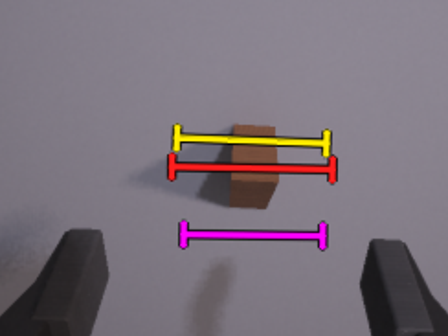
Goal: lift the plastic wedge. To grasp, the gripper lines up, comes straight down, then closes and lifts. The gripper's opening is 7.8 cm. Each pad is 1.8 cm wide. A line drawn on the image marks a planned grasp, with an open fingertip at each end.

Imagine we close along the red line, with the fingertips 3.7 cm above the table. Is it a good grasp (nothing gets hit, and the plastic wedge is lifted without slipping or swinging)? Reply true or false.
true
